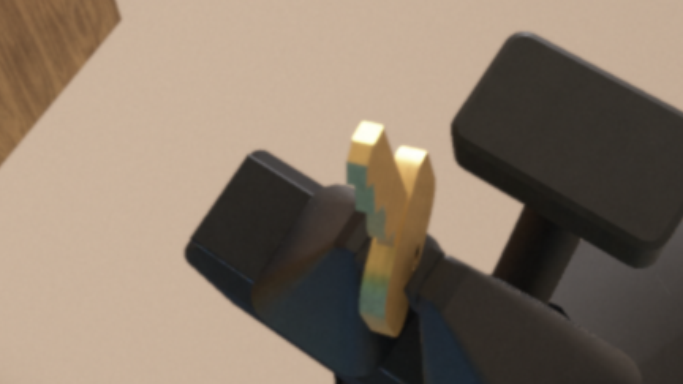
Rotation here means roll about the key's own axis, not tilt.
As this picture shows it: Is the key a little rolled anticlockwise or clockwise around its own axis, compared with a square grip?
anticlockwise
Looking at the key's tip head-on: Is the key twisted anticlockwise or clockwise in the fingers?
anticlockwise
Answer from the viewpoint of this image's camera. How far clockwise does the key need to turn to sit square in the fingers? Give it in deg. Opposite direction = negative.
+19
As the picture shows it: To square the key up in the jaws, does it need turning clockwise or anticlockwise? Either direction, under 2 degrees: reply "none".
clockwise
